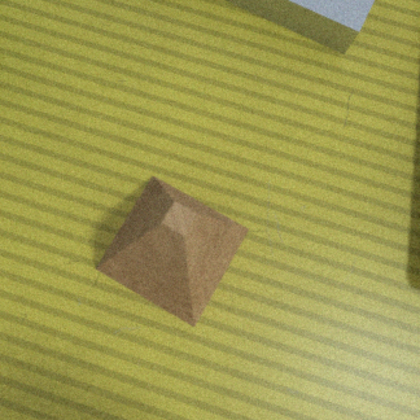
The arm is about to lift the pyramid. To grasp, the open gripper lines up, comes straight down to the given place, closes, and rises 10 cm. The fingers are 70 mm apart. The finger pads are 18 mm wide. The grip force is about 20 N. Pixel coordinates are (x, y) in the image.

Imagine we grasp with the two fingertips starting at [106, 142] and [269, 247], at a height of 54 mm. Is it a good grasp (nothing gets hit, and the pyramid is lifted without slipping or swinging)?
Yes
